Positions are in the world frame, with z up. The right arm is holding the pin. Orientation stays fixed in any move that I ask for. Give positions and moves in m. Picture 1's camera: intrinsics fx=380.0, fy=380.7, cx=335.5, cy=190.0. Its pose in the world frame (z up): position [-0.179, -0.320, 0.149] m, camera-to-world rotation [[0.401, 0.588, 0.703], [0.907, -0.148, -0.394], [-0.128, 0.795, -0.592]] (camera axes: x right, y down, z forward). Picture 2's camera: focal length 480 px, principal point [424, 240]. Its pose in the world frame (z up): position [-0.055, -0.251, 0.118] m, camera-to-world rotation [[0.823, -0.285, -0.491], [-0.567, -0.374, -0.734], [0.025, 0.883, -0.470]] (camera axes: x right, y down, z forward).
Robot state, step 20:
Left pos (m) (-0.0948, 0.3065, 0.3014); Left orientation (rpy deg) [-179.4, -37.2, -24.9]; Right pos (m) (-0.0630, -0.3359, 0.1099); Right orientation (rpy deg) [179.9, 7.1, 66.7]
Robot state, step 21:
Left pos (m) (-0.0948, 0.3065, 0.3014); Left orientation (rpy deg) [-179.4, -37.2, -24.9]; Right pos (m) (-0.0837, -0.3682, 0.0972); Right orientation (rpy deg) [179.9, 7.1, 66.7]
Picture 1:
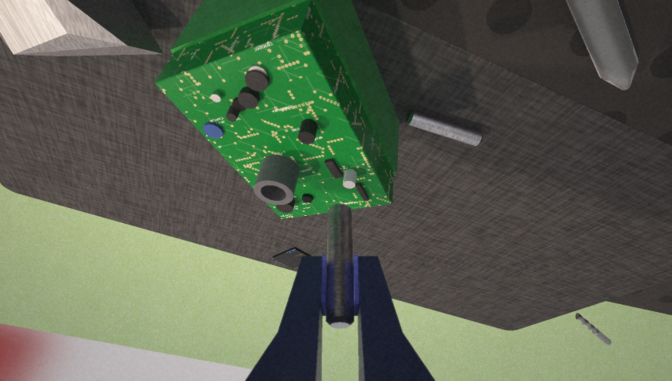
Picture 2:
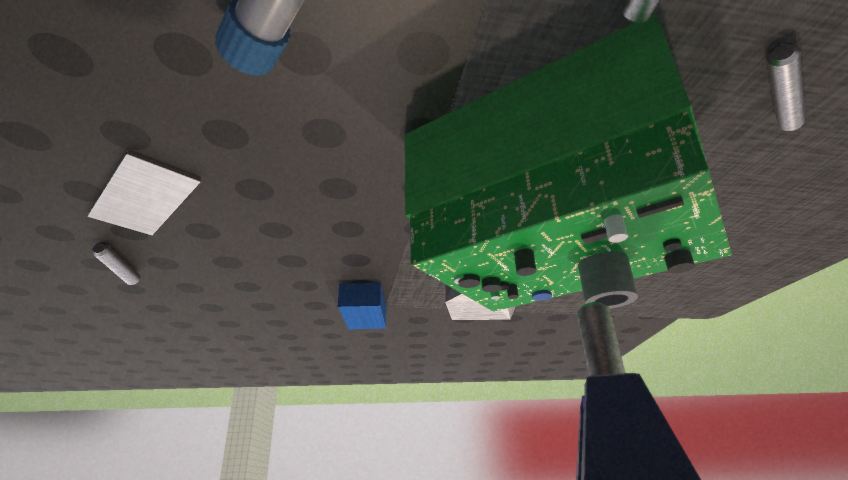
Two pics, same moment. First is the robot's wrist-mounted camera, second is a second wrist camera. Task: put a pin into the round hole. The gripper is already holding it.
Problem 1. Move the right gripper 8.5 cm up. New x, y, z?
(-0.0837, -0.3682, 0.1822)
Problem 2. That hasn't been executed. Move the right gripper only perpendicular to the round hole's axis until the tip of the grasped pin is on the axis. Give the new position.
(-0.0848, -0.3973, 0.0972)
